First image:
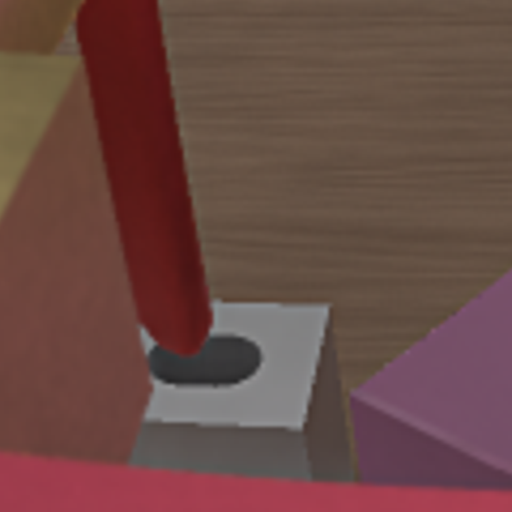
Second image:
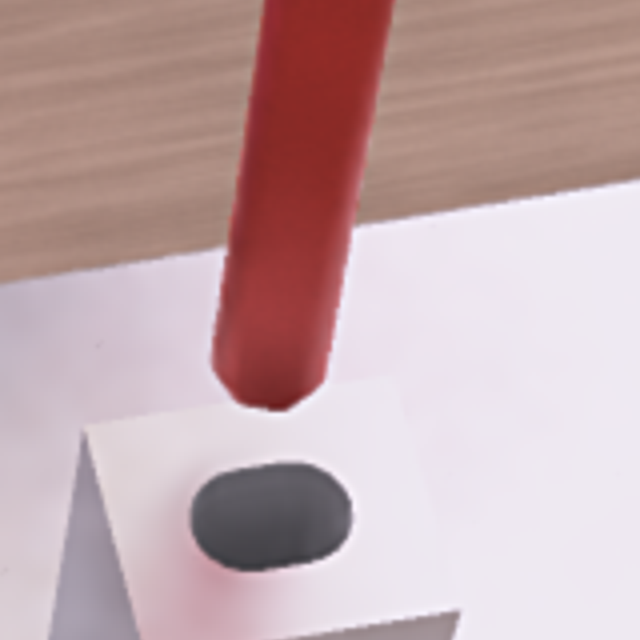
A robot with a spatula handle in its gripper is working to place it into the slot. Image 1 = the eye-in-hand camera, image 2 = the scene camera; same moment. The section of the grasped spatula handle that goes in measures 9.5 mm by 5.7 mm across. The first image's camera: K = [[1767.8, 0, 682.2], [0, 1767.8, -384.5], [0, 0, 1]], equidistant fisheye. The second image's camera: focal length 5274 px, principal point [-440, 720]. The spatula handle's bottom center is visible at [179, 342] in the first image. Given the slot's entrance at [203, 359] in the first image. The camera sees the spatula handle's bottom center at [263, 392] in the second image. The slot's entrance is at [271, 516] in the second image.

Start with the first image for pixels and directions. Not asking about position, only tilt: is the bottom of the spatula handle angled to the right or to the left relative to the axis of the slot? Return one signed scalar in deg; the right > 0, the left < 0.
1
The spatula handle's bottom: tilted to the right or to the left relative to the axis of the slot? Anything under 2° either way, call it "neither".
neither
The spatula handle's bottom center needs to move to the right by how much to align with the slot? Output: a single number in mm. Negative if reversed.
2.4
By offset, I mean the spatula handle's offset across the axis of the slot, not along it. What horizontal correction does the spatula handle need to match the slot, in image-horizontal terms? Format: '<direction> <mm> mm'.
right 2.4 mm
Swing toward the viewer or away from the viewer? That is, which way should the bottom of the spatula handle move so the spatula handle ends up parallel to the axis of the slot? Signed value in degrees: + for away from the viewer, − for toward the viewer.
-4
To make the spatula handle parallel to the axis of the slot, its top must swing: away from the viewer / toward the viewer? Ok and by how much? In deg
away, 4°
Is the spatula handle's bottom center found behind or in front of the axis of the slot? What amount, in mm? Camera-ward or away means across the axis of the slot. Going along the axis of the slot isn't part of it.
in front, 6.7 mm
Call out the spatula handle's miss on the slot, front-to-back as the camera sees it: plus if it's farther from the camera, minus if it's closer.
-6.7 mm
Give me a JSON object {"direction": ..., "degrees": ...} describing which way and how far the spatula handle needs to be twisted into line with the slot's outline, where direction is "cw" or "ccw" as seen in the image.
{"direction": "ccw", "degrees": 24}
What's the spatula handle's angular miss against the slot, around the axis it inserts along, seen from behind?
24 degrees clockwise
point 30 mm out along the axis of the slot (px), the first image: [166, 142]
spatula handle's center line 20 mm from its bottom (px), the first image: [150, 200]
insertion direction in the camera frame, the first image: [0.01, 0.97, 0.26]
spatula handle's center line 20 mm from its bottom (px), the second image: [287, 249]
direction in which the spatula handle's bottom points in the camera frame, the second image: [0.02, 0.51, 0.86]
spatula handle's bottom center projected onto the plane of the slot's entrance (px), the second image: [252, 442]
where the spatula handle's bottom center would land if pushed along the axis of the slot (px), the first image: [190, 398]
